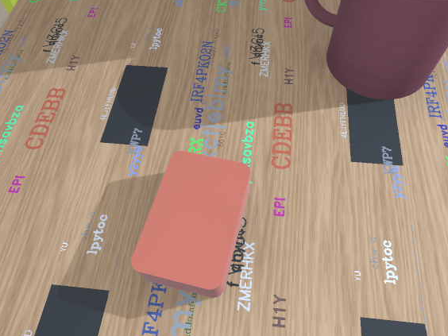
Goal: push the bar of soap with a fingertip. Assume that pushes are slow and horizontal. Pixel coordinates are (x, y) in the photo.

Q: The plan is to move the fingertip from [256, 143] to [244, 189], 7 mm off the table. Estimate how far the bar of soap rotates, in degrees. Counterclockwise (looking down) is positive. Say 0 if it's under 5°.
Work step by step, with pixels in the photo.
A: In the photo, it goes mostly down.
The center of mass is at [196, 220].
The push's line passes right of the center of mass.
Pushing down, right of the center of mass, turns it clockwise.
Answer: -12
